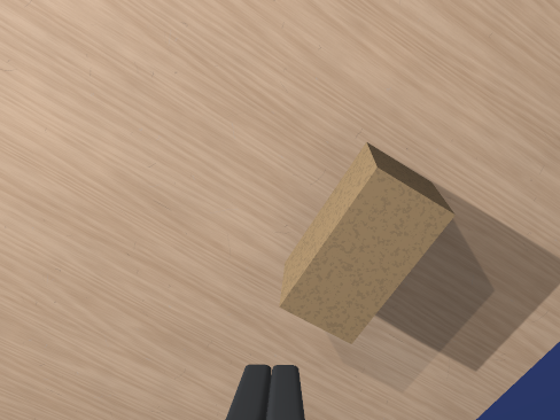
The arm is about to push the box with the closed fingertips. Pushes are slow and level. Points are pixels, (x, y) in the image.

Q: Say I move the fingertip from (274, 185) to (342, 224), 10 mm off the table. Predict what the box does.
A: It slides along with almost no turn.

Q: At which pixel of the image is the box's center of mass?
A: (359, 241)

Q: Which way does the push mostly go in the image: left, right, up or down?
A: right
